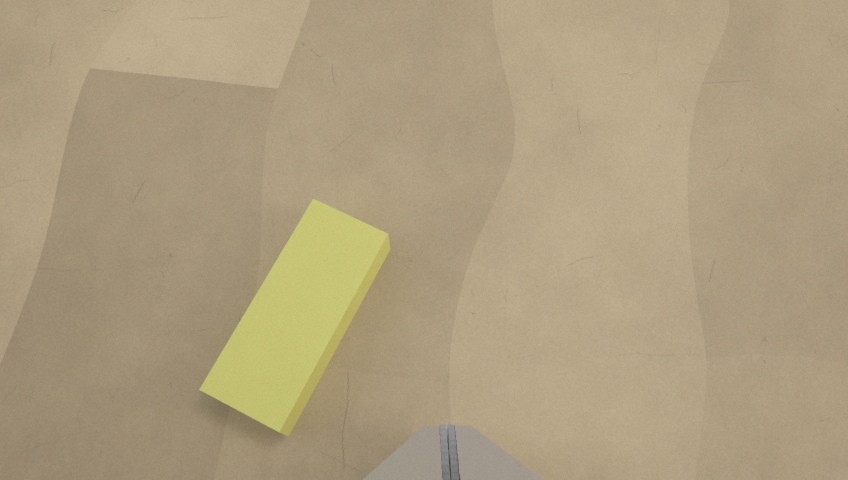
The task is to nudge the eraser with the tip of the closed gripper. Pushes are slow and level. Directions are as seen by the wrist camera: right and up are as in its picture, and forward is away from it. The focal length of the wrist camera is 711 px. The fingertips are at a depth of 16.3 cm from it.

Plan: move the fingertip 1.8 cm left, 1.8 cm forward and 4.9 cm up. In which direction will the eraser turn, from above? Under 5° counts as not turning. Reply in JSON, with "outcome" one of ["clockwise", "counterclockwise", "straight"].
{"outcome": "counterclockwise"}
